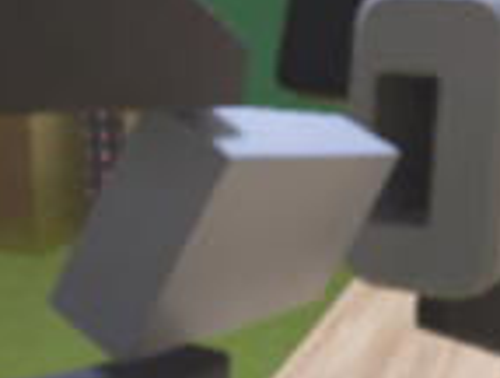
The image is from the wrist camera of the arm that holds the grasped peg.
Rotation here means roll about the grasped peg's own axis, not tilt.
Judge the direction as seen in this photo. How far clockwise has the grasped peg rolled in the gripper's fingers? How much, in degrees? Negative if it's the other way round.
25
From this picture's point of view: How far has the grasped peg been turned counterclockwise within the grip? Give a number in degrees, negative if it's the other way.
-25
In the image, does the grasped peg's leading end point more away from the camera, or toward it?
Away
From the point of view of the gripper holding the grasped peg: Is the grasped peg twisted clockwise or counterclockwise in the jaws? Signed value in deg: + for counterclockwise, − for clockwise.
-25
